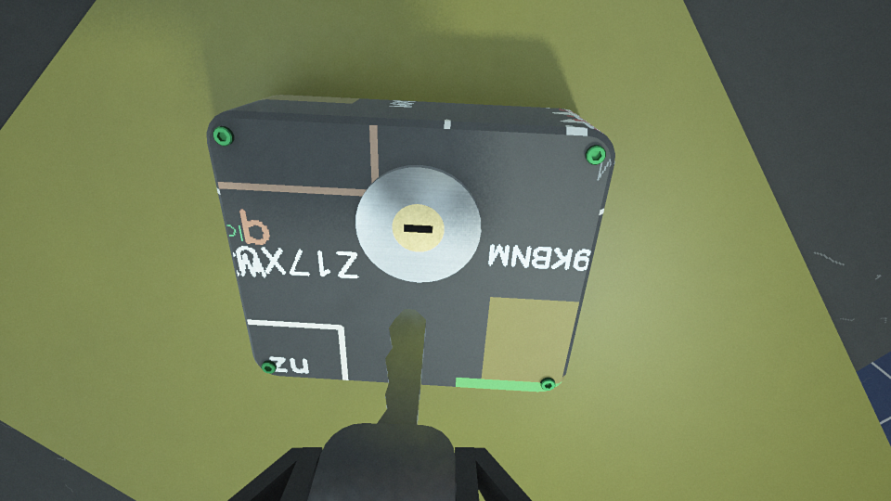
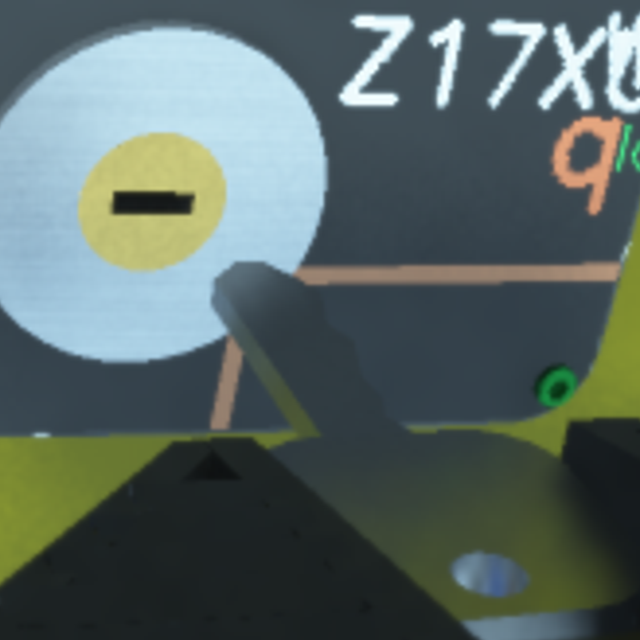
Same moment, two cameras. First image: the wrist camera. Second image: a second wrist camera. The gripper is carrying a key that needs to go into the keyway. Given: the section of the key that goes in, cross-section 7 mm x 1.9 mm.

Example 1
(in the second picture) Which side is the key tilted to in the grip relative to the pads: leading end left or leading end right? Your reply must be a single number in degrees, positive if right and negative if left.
-2
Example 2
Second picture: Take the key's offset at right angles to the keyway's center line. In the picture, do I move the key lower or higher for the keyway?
Move it lower in the picture.
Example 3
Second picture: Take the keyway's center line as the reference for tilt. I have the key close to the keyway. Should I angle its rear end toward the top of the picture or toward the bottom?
Bottom
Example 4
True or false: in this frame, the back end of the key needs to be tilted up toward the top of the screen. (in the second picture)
False
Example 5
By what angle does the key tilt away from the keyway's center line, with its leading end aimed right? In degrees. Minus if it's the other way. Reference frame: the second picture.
+1
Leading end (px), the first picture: (409, 312)
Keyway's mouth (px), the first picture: (418, 228)
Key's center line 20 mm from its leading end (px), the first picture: (398, 394)
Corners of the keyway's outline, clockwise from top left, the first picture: (403, 224), (432, 225), (432, 233), (403, 231)
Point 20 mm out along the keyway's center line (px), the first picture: (408, 268)
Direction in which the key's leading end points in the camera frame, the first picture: [0.03, -0.54, 0.84]
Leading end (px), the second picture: (247, 274)
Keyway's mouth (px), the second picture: (153, 202)
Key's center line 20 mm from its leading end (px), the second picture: (344, 404)
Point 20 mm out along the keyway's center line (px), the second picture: (220, 322)
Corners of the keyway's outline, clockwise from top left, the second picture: (113, 191), (195, 192), (191, 214), (110, 213)
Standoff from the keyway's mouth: 25.5 mm
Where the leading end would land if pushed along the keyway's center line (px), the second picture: (155, 125)
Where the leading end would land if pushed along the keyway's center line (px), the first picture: (420, 254)
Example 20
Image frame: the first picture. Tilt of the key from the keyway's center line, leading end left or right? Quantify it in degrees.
Left, 2 deg
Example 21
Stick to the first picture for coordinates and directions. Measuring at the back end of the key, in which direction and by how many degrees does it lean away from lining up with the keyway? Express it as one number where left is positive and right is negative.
-2°
